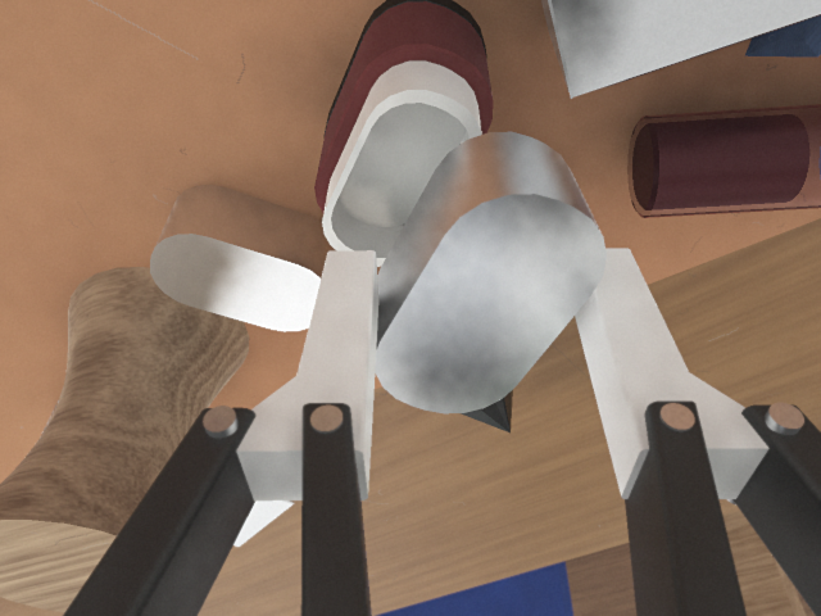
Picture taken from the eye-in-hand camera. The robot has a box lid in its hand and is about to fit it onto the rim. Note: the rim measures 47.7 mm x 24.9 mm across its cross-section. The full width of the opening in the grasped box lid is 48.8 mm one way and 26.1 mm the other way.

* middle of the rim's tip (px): (397, 188)
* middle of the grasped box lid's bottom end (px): (469, 246)
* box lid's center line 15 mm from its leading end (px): (478, 289)
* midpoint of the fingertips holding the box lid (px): (476, 276)
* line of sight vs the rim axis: 35°
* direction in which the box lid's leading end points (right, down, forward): [-0.03, -0.63, 0.78]
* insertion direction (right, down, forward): [0.01, -0.71, 0.70]
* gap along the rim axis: 14.2 mm
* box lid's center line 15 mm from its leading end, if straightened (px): (473, 296)
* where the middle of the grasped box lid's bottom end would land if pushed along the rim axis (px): (466, 205)
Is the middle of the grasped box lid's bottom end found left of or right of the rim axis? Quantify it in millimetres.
right, 15.2 mm
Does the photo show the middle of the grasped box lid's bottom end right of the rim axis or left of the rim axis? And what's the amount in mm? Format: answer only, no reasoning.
right, 15.2 mm
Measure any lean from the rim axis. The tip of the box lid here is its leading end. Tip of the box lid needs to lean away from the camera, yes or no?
No
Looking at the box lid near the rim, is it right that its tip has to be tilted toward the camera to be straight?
Yes
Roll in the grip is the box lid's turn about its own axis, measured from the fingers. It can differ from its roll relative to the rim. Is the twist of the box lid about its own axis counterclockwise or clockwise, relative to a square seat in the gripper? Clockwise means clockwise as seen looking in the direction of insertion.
clockwise
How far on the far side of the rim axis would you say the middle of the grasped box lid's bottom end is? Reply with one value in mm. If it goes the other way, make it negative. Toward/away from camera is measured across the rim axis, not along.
5.1
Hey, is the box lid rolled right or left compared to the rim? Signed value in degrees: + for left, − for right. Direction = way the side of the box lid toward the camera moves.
-1
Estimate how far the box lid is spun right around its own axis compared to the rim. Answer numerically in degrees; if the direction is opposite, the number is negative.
1
